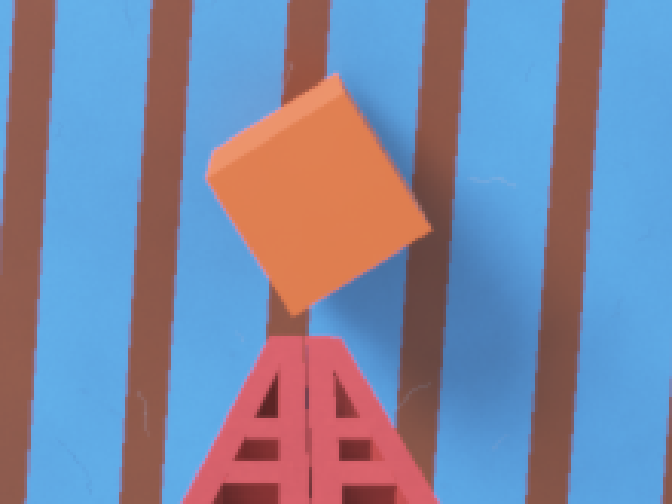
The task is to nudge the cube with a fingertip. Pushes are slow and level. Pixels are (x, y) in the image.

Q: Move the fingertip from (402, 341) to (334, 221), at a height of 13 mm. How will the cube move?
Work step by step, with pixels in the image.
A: In the image, it goes mostly up.
The center of mass is at (316, 188).
The push's line passes through the center of mass.
Pushing up, through the center of mass, slides it with almost no turn.
Answer: It slides along with almost no turn.
